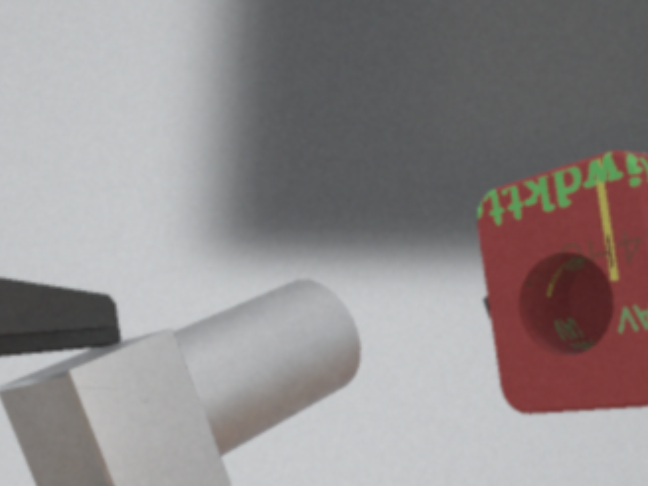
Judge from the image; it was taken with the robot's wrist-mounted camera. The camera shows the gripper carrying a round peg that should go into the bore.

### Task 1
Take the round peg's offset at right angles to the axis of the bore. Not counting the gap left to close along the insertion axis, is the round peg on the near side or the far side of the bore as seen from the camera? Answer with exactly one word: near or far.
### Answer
far

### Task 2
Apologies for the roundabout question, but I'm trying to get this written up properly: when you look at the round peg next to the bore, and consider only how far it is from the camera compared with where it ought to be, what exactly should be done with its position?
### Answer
Move it closer to the camera

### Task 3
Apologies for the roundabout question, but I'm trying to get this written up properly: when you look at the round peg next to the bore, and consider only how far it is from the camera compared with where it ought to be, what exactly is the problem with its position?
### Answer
It's too far from the camera

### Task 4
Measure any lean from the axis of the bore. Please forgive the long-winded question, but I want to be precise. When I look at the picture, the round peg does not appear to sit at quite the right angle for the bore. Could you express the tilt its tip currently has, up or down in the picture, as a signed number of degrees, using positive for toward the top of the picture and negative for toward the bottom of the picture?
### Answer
+14.9°

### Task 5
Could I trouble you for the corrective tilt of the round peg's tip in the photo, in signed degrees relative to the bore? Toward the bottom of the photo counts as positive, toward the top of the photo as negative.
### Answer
+14.9°

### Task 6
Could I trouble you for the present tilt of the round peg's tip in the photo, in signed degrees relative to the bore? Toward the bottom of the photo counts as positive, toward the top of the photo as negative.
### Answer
-14.9°

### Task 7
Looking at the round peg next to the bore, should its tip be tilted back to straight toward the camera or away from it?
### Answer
Its tip should be tilted back toward the camera.

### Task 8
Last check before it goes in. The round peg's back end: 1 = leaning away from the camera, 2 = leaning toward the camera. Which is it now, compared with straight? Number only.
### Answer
2

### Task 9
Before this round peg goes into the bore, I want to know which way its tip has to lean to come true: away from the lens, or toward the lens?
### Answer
Toward the lens
